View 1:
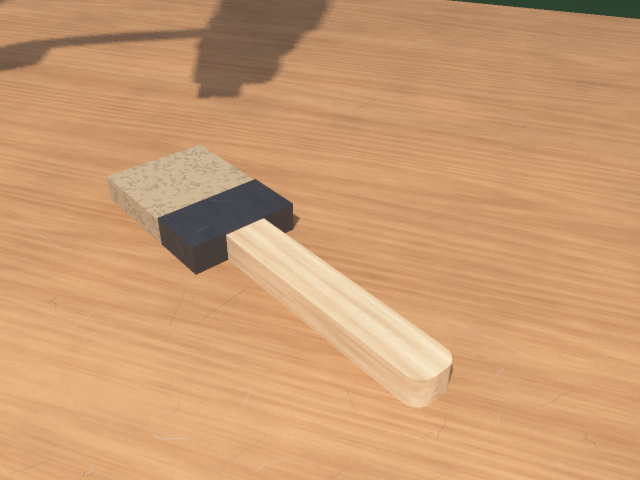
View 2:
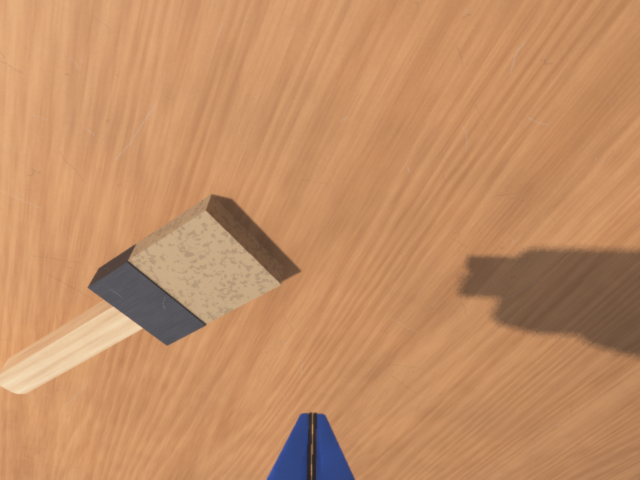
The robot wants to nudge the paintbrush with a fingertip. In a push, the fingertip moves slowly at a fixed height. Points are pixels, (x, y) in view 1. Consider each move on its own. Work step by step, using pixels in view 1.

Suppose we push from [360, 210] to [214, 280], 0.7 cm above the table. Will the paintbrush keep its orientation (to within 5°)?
Center of mass: [242, 235]
Looking along the push, its line passes 1.7 cm left of the center of mass.
Pushing on the left turns it clockwise.
Answer: No.

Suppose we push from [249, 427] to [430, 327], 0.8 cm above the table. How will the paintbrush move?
Center of mass: [242, 235]
Looking along the push, its line passes 8.4 cm right of the center of mass.
Pushing on the right turns it counterclockwise.
Answer: It slides, and turns counterclockwise by about 15° (seen from above).

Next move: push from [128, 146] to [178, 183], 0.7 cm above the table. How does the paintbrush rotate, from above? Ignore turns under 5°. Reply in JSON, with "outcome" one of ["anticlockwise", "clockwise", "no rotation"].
Center of mass: [242, 235]
Looking along the push, its line passes 0.1 cm left of the center of mass.
That leaves almost no lever to turn it.
Answer: {"outcome": "no rotation"}
